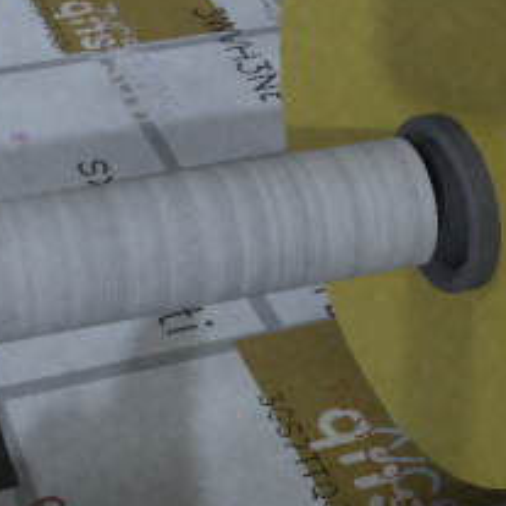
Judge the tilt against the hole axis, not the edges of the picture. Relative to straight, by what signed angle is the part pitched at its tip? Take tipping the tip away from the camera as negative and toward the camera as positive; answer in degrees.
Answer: +2°
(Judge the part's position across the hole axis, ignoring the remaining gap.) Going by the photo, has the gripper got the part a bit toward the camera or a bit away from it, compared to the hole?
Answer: A bit away from the camera, 2.0 mm.
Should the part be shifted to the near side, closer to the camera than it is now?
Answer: Yes
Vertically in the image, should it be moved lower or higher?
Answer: Lower
